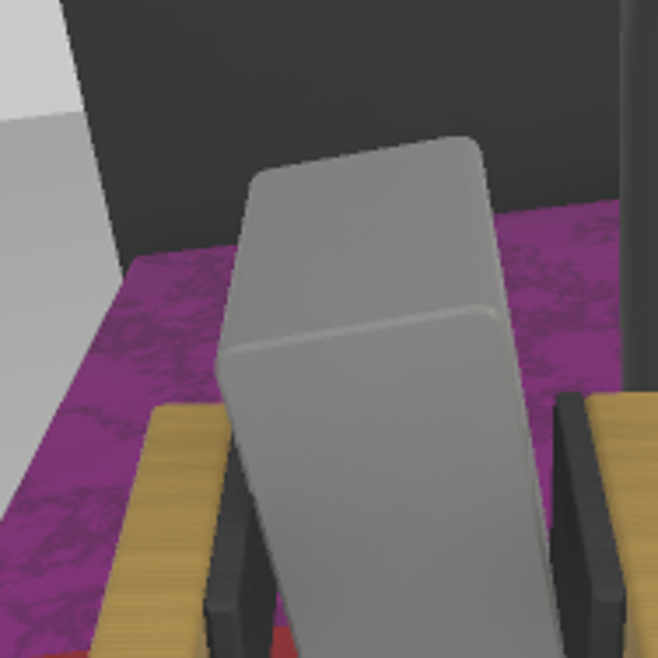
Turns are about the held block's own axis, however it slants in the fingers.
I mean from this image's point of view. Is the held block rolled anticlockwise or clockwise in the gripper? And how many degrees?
Anticlockwise, 9 deg

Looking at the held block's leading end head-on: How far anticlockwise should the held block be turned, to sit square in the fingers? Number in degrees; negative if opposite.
9

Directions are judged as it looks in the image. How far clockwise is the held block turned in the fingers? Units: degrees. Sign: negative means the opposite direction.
-9

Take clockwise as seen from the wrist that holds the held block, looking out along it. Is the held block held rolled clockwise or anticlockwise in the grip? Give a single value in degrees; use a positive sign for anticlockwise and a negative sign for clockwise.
9
